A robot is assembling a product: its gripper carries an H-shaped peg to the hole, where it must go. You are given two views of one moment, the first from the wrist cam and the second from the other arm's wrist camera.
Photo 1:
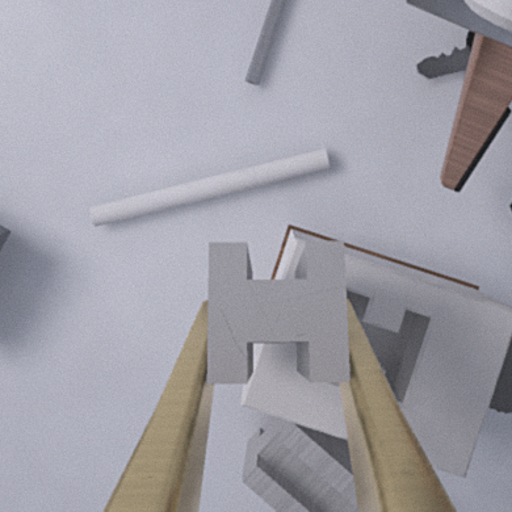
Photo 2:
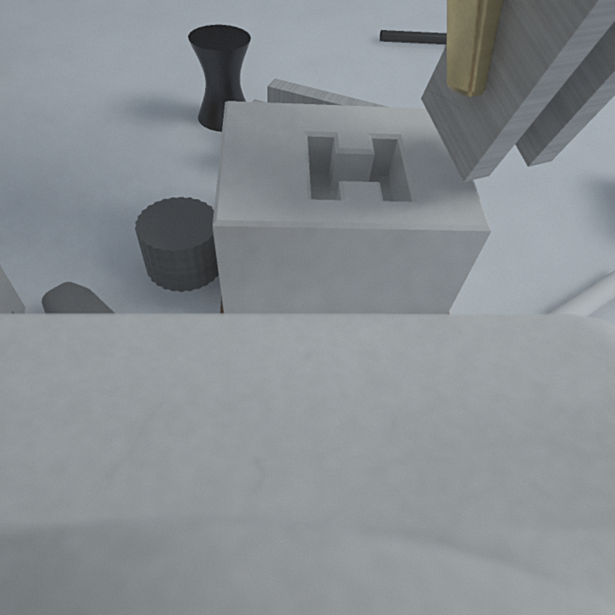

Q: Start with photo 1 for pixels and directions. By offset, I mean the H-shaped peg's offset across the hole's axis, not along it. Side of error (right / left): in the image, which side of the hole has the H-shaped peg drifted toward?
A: Left
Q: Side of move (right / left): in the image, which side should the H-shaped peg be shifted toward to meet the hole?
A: Right
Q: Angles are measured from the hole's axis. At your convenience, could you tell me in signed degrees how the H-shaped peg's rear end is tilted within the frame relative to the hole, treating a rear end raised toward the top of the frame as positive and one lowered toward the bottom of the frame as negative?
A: +15°
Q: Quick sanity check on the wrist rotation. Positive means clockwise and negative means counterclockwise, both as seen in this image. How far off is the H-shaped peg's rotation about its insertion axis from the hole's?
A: -19°
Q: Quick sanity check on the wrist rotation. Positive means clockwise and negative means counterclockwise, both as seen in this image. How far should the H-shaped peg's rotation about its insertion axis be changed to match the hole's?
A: 19°
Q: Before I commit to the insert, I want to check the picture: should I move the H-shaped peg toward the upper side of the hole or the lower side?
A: Move it toward the lower side in the picture.
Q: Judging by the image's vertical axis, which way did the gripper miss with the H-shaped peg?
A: Up
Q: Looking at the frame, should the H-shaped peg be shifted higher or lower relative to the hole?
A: Lower
